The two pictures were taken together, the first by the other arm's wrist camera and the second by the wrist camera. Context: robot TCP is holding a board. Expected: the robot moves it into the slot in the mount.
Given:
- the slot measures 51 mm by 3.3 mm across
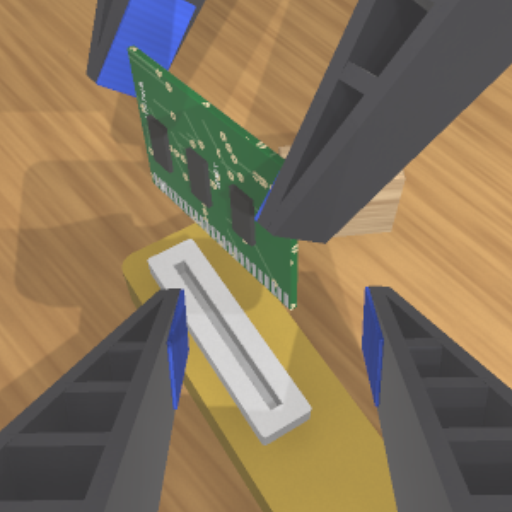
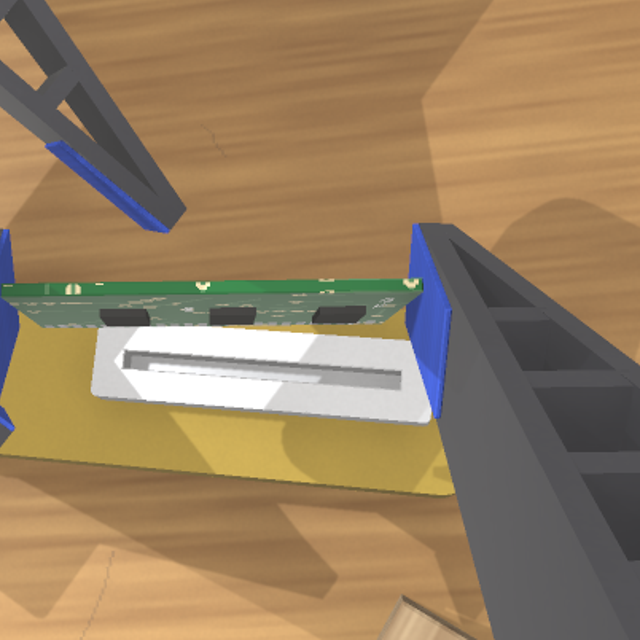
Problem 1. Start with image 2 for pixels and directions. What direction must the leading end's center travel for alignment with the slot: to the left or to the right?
Right

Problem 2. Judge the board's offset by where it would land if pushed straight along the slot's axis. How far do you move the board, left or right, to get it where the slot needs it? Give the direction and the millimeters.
2.0 mm right

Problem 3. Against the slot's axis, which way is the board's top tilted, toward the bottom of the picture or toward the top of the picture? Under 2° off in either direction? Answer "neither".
Down

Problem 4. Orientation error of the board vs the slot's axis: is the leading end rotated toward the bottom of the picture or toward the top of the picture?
Up

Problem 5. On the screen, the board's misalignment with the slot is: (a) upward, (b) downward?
(a) upward

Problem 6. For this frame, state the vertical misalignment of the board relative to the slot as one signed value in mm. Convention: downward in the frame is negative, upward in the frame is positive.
+0.7 mm

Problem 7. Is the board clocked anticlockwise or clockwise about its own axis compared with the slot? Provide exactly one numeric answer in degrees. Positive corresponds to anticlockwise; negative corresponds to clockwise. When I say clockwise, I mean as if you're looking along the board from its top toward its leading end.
6

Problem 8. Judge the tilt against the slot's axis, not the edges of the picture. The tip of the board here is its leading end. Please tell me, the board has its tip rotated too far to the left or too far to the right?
Too far to the left.

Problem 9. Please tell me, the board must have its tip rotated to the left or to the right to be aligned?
To the right.
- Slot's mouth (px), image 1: [224, 329]
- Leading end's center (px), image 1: [218, 239]
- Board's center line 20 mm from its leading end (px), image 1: [210, 162]
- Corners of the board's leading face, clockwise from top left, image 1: [154, 184], [160, 181], [295, 305], [288, 309]
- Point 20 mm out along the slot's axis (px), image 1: [221, 289]
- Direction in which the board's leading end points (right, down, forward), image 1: [0.02, 0.65, 0.76]
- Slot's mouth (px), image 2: [259, 369]
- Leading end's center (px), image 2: [212, 320]
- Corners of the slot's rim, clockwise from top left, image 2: [124, 350], [401, 370], [400, 389], [122, 367]
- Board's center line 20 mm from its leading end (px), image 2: [211, 302]
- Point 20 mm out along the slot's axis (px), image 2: [245, 351]
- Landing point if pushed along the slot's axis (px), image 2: [248, 365]
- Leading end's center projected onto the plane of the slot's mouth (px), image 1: [227, 336]

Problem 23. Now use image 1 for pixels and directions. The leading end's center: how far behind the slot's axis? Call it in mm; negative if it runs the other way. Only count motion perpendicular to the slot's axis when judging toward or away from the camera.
-2.0

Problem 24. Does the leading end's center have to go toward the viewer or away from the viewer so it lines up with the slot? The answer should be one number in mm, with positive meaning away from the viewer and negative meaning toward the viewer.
2.0
